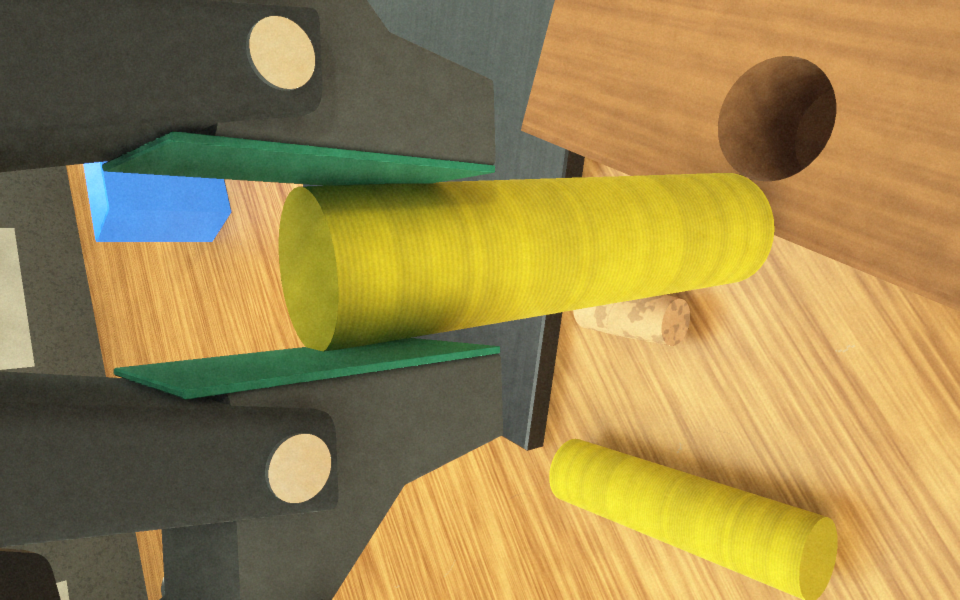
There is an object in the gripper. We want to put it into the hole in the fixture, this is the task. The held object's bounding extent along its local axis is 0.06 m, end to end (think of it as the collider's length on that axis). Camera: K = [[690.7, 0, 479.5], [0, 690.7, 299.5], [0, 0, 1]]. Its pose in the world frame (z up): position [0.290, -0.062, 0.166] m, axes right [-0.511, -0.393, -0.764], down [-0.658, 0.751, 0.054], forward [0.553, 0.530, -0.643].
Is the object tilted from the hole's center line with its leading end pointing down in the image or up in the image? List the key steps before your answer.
Leading end at [724, 228]
50 mm back along its center line: [405, 261]
If it were straight, that would be at [434, 221]
The difference has a component of 48.6 px down in the image
At about 10.3 px/mm, that's 48.6 / 10.3 = 4.7 mm
Its tail end leans asin(4.7 / 50) = 5° that way, so its leading end points up in the image
Answer: Up
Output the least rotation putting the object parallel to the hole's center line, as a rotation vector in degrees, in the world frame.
[7, -3, 0]
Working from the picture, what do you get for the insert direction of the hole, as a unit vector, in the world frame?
[0.00, 0.00, -1.00]
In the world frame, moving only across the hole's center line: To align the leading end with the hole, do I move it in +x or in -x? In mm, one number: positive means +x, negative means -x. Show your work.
Move down in the image ≈ -15.1 mm, along [-0.46, 0.89, 0.00]
Move away from the camera ≈ -3.2 mm, along [0.89, 0.46, 0.00]
x: -15.1 × -0.46 + -3.2 × 0.89 = 4.1 mm
Answer: 4.1
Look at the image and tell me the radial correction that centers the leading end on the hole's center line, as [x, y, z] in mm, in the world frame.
[4.0, -14.9, 0.0]
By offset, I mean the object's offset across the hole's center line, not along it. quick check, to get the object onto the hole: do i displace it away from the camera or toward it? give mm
toward the camera, 3.2 mm
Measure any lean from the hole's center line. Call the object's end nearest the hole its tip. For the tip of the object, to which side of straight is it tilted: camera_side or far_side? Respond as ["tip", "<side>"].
["tip", "camera_side"]
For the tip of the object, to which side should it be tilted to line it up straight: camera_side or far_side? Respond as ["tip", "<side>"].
["tip", "far_side"]
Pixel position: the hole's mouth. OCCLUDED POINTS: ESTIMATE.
[773, 119]
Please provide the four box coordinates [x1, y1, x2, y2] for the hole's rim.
[717, 56, 836, 181]
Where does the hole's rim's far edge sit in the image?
[718, 116]
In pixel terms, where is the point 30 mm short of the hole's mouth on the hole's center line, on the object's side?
[631, 86]
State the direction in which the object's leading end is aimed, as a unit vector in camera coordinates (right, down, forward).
[0.83, -0.12, 0.54]
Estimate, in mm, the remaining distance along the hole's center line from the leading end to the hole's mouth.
1.2 mm
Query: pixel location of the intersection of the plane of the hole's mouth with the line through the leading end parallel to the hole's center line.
[729, 228]
